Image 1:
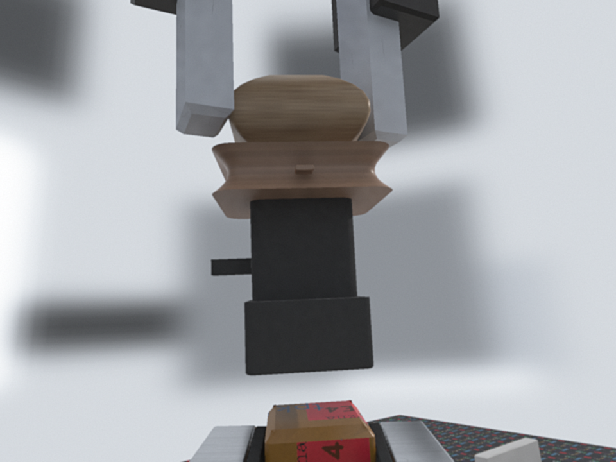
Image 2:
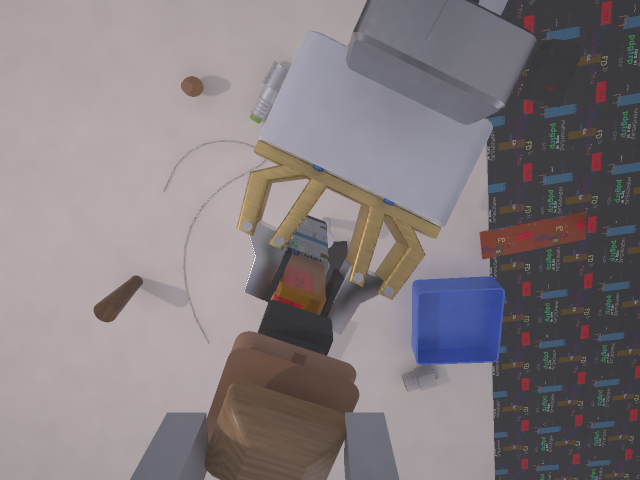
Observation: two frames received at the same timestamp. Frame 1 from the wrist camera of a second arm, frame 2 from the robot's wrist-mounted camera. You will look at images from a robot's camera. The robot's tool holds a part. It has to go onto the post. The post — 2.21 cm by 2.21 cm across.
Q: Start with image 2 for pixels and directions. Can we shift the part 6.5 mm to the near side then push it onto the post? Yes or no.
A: Yes. It's already straight, so go ahead.
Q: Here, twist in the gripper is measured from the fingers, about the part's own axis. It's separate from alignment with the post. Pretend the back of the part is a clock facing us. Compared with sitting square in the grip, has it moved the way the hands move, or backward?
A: It has moved the way the hands move, 20°.
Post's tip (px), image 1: (315, 413)
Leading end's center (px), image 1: (306, 361)
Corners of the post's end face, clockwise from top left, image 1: (273, 404), (351, 399), (367, 424), (271, 431)
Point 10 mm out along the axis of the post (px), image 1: (313, 367)
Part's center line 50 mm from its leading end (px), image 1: (298, 162)
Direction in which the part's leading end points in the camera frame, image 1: [0.04, 0.99, -0.14]
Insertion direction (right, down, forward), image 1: [0.04, 0.99, -0.14]
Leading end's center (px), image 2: (290, 337)
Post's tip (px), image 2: (294, 313)
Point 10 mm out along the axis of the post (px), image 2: (293, 323)
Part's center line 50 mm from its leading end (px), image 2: (279, 417)
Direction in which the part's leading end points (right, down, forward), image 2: [0.00, -0.24, 0.97]
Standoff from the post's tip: 10.3 mm
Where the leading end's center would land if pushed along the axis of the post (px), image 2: (292, 326)
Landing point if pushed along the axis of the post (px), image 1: (308, 405)
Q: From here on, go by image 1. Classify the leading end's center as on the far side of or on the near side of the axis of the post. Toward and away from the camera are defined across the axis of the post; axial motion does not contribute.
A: Far side
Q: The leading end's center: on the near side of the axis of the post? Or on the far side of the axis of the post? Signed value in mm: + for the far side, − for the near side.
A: +6.3
